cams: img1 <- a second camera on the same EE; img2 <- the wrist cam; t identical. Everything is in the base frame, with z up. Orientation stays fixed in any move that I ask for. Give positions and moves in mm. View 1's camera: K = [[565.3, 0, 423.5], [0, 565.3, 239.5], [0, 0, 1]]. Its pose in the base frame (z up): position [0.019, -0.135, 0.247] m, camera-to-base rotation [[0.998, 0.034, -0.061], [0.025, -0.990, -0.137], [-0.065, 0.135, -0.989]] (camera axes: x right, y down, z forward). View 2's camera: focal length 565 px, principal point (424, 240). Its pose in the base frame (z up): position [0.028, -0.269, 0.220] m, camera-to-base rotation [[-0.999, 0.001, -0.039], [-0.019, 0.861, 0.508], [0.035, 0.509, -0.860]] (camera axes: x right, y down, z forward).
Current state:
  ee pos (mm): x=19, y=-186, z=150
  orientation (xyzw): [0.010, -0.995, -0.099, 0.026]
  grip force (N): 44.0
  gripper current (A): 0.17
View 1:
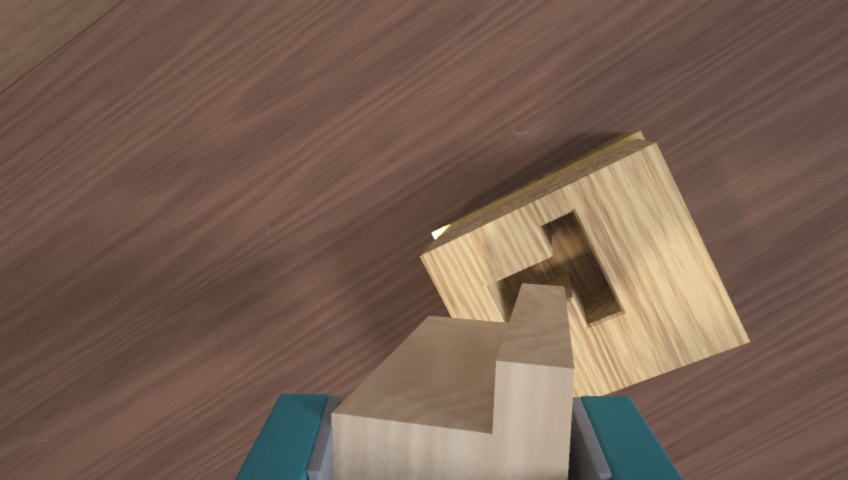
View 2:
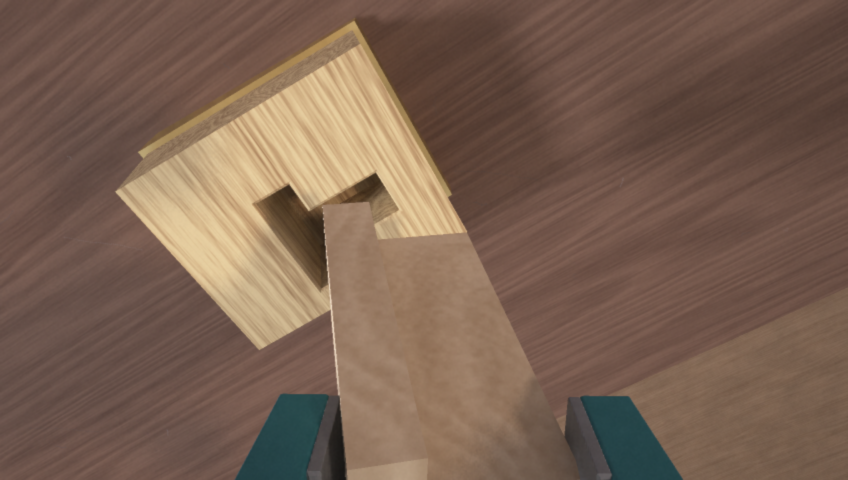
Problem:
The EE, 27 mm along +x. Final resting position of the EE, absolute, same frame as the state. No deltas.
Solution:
x=46, y=-186, z=150
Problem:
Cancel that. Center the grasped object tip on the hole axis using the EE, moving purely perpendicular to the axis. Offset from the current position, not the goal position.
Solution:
x=14, y=7, z=3
